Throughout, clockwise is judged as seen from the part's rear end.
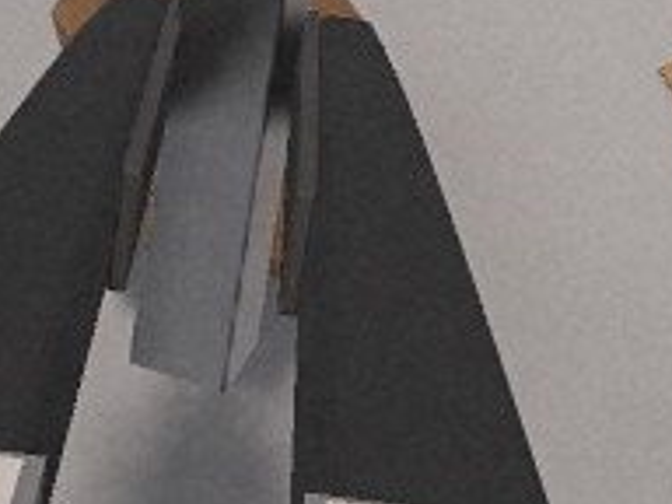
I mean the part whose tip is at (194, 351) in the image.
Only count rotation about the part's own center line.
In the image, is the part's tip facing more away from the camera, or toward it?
Away
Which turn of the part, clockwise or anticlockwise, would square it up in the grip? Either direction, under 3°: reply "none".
Anticlockwise
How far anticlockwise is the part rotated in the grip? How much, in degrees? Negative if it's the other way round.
-16
